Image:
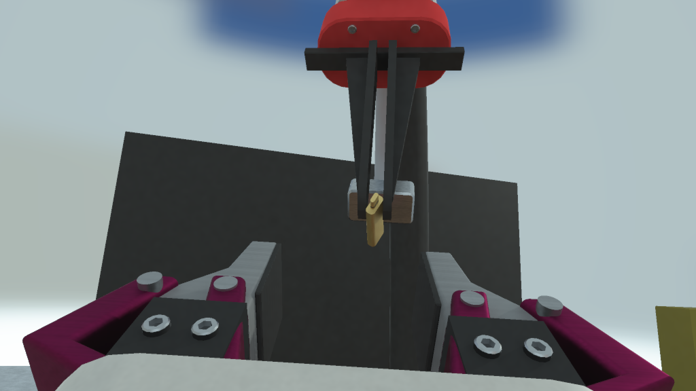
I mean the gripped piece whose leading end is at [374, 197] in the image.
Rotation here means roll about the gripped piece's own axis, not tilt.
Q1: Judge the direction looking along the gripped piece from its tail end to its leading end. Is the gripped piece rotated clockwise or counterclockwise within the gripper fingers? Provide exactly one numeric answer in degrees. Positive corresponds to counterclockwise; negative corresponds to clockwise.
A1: 28.3

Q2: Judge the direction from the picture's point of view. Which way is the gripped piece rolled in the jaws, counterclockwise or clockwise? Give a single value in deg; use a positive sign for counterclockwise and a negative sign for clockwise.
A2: -28.3

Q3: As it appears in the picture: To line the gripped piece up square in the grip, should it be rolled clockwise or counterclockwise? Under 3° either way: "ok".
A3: counterclockwise

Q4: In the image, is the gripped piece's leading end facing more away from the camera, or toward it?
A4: toward

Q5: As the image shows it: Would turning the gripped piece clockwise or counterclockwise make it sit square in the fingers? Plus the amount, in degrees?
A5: counterclockwise, 28.3°
